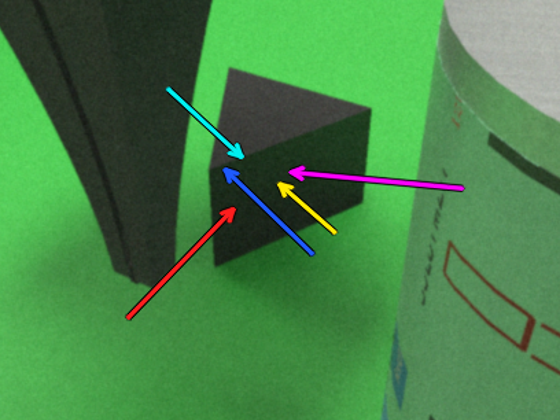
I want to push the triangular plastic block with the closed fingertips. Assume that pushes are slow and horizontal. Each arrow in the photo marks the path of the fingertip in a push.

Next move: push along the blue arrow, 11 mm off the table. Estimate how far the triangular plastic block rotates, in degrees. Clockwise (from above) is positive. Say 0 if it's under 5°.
58
